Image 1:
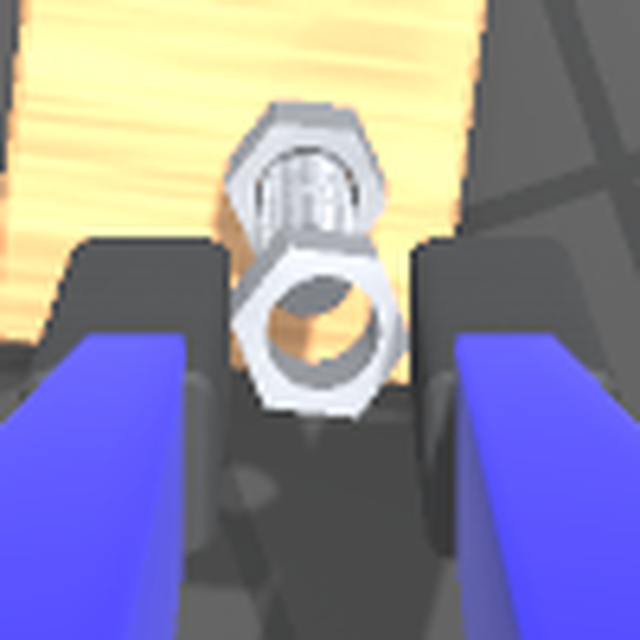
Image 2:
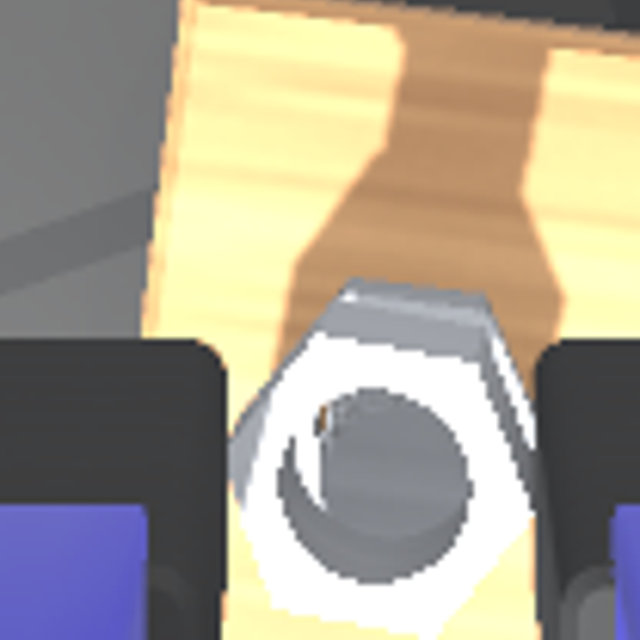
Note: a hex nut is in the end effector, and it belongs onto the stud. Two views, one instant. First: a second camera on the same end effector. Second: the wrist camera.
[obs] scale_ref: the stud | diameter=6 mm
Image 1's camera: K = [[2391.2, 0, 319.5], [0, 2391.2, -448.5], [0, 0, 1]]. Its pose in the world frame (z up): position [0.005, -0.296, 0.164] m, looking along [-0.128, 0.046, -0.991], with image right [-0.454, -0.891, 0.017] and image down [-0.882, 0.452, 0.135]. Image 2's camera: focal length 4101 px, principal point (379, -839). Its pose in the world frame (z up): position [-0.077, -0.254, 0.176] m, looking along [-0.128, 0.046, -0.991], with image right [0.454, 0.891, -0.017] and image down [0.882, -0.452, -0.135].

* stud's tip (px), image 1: (309, 274)
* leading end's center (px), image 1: (314, 305)
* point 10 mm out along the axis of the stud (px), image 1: (311, 349)
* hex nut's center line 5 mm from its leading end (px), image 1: (322, 332)
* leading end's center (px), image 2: (389, 442)
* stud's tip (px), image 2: (398, 483)
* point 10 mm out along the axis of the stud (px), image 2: (394, 538)
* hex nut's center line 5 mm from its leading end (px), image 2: (375, 485)
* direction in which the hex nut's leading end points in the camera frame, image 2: [0.10, 0.01, 1.00]
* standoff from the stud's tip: 0.9 mm
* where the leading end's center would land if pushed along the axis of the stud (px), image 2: (389, 437)
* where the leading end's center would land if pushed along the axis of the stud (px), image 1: (314, 298)
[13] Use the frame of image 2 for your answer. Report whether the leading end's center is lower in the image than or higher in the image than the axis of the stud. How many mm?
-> higher, 1.6 mm
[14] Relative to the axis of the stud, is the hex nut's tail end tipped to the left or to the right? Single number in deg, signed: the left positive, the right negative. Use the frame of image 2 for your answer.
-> +5
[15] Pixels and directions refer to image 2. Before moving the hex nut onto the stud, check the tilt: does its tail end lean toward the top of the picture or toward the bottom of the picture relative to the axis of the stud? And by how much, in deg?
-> down, 7 deg
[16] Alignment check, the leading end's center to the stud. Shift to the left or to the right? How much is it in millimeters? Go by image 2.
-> right, 0.3 mm
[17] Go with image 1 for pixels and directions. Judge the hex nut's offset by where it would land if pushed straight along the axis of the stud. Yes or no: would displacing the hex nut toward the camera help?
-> Yes
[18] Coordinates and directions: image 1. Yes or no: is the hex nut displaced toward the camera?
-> No
